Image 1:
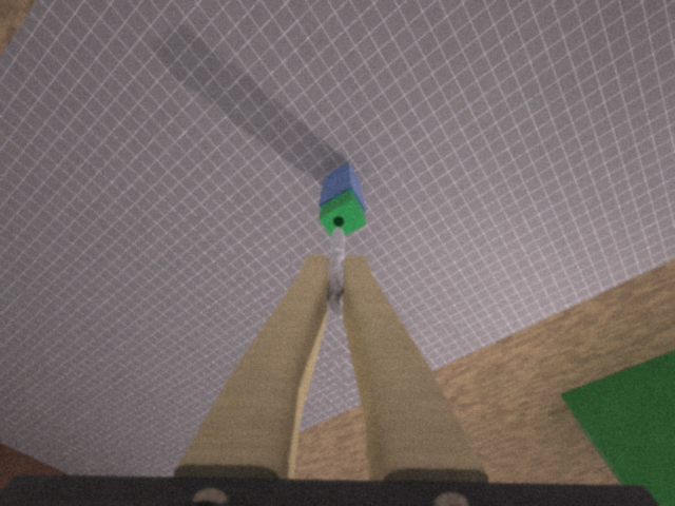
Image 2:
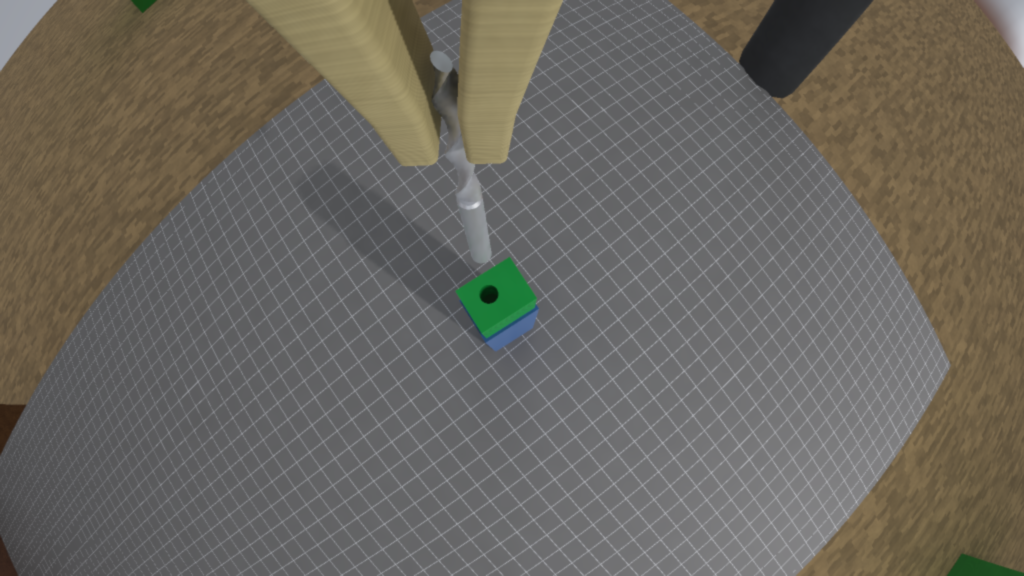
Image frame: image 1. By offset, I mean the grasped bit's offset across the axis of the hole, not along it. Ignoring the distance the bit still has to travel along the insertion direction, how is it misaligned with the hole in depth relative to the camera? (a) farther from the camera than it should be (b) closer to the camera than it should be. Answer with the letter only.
b

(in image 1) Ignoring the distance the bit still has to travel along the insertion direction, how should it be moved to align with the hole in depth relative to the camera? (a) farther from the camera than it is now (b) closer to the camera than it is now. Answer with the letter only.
a

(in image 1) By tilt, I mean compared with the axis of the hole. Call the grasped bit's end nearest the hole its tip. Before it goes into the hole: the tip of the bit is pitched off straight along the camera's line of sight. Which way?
Away from the lens
